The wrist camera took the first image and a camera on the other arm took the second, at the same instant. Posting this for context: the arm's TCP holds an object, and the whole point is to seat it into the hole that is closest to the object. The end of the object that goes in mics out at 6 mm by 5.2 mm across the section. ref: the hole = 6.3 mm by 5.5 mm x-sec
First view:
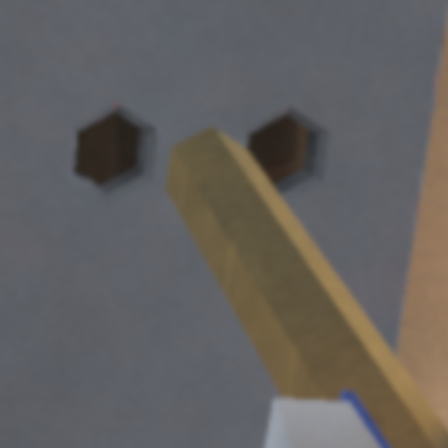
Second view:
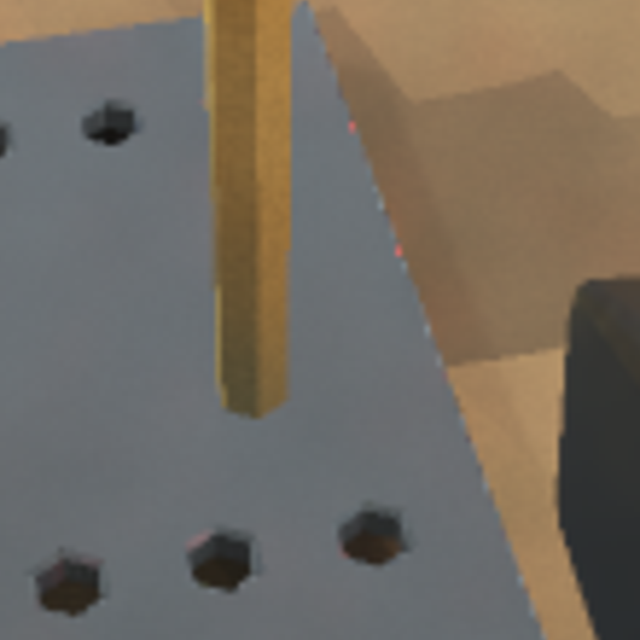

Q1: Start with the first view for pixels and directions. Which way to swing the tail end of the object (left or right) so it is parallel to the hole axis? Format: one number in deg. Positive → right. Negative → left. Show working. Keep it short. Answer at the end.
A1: Tip at [205, 168]
30 mm back along its center line: [297, 312]
If it were straight, that would be at [320, 278]
The difference has a component of 19.3 px left
At about 17.42 px/mm, that's 19.3 / 17.42 = 1.1 mm
Its tail end leans asin(1.1 / 30) = 2° that way, so its tip points right
So: +2
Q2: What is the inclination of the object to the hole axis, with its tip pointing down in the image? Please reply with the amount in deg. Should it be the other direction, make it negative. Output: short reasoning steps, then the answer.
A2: Tip at [205, 168]
30 mm back along its center line: [297, 312]
If it were straight, that would be at [320, 278]
The difference has a component of 34.8 px down in the image
At about 17.38 px/mm, that's 34.8 / 17.38 = 2.0 mm
Its tail end leans asin(2.0 / 30) = 4° that way, so its tip points up in the image
So: -4
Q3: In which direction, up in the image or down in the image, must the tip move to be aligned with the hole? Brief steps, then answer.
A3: Tip at [205, 168], hole at [112, 154]
Gap along the axis ≈ 18.0 mm
Pushed straight in, it lands at [153, 119]
Its miss has a component of 35.4 px up in the image
Scale that way ≈ 13.25 px/mm
Offset = 35.4 / 13.25 = 2.7 mm
So: down
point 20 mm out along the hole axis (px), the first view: [164, 213]
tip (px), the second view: [252, 392]
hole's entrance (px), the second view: [222, 558]
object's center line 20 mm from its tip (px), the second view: [250, 229]
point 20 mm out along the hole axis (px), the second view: [223, 407]
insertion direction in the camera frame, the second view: [0.03, 0.66, 0.75]
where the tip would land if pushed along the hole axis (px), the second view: [249, 528]
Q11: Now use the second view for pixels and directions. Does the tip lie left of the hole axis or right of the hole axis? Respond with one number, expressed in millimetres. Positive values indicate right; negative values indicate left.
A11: +2.3
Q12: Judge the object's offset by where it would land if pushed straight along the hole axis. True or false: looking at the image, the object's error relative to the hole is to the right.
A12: True
